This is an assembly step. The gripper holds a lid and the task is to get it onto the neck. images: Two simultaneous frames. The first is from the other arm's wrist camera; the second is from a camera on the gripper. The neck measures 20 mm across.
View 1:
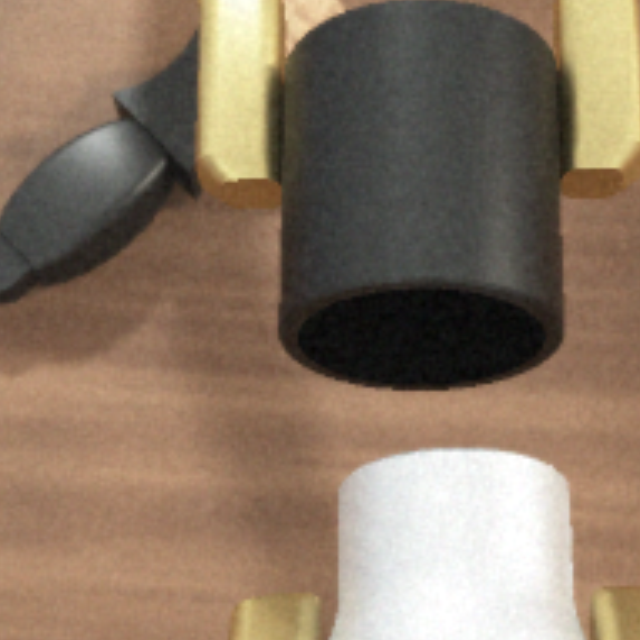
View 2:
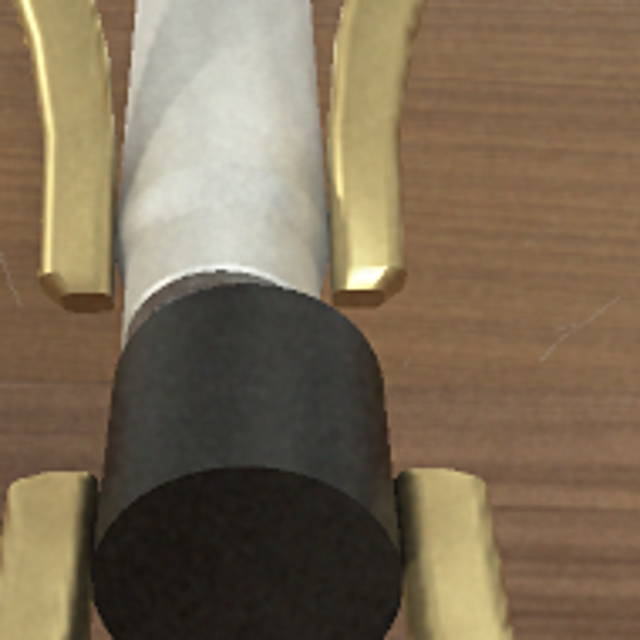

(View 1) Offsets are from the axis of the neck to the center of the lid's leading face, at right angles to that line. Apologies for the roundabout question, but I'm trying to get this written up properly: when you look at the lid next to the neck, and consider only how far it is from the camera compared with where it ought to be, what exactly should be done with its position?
Move it farther from the camera
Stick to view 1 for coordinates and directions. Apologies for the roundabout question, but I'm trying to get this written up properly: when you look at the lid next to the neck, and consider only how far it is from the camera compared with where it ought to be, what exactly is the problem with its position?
It's too close to the camera
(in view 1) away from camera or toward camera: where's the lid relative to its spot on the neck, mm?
toward camera, 4 mm
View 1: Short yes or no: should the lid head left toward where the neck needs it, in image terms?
No
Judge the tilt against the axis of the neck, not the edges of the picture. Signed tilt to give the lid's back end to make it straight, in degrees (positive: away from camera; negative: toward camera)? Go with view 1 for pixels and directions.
+2°
